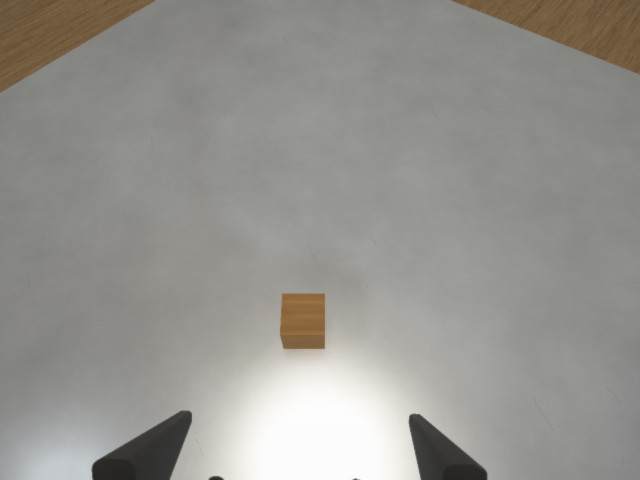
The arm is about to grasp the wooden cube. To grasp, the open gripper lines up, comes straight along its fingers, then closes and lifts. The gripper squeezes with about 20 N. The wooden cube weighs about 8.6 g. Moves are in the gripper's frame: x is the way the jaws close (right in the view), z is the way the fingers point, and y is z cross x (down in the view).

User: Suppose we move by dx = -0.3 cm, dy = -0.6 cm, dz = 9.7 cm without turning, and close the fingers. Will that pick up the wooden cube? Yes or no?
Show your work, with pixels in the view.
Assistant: Open fingertips: (237, 316) and (373, 317)
Their height above the table: 1.5 cm
Way in: clear.
The fingers overlap it by 1.5 cm from their tips.
Width at the pads: 2.3 cm
Once gripped, the pads press on it head-on.
Weight: about 8.6 g
Center of mass: (303, 321)
The pads can hold that.
Answer: Yes

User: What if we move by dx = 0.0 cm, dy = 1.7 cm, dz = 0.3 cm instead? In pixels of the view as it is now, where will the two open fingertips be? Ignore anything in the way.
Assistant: (196, 454) and (405, 458)

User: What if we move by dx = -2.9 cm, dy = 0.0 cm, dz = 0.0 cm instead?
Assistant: (113, 415) and (328, 418)

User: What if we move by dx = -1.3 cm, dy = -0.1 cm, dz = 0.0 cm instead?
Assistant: (156, 413) and (372, 416)

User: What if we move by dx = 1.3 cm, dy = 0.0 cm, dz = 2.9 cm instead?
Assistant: (244, 379) and (428, 382)

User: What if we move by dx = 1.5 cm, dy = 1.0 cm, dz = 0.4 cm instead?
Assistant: (235, 435) and (445, 438)

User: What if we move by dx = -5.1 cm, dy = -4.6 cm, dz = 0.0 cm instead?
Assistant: (42, 292) and (266, 294)

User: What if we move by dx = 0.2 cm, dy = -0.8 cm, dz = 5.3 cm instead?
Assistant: (228, 341) and (393, 343)

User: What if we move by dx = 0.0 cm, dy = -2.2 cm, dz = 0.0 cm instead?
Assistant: (189, 358) and (410, 361)
